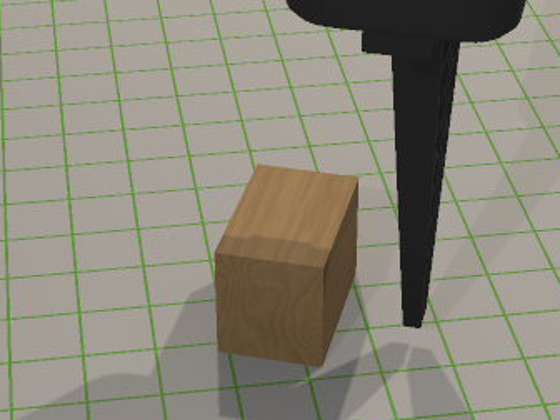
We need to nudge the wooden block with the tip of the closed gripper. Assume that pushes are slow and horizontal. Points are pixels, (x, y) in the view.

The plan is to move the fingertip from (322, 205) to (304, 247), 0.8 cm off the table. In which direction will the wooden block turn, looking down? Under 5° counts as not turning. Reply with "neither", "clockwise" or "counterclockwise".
neither
